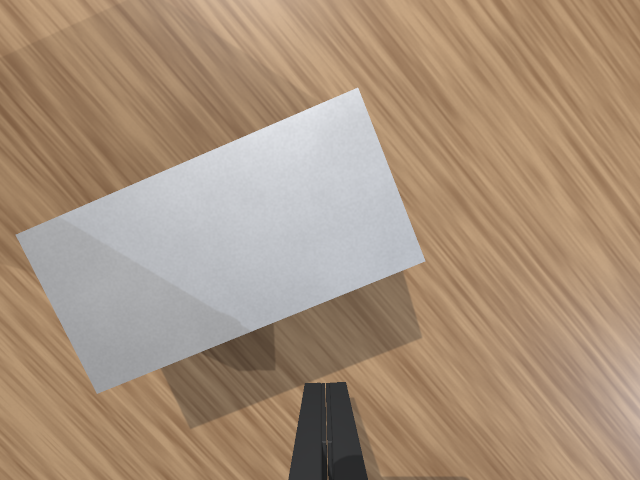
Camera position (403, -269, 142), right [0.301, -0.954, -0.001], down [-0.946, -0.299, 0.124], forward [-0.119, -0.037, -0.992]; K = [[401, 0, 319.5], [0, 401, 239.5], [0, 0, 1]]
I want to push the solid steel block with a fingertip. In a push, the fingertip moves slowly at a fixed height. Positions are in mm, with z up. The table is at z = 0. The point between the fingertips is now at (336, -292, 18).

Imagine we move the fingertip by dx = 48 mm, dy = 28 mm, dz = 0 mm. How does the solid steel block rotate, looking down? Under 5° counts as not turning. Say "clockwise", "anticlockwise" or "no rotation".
anticlockwise
